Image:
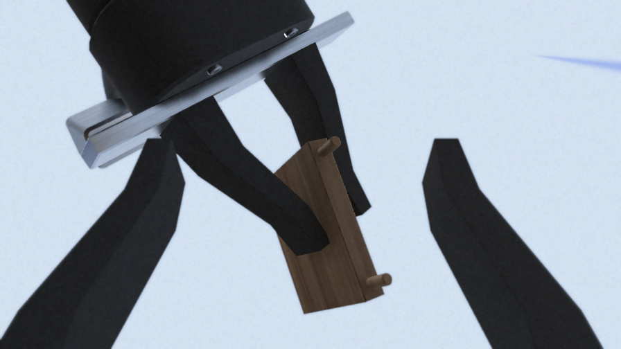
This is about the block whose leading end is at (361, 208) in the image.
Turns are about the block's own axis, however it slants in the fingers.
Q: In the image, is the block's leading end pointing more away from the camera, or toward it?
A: Toward
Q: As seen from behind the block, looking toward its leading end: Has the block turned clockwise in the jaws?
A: No
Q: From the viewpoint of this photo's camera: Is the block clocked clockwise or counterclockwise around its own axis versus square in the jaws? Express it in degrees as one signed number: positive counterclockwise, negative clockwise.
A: -19
